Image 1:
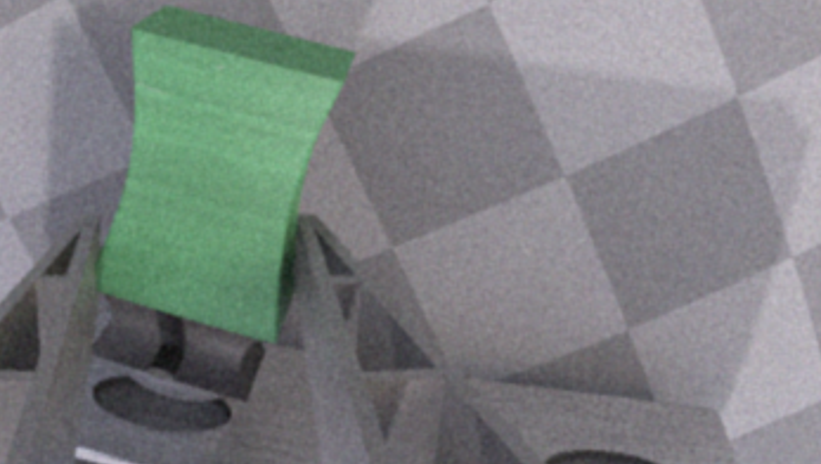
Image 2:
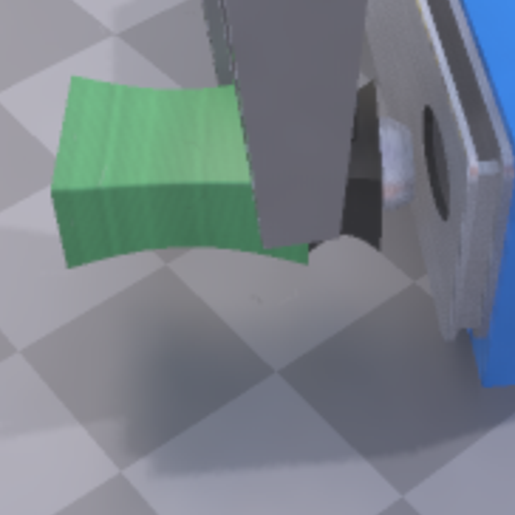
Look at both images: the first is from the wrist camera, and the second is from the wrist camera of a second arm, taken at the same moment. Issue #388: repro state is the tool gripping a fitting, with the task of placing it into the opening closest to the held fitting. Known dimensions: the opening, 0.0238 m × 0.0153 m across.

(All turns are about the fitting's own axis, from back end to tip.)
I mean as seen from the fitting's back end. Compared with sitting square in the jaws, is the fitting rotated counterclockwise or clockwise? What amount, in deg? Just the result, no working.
Clockwise, 14 degrees
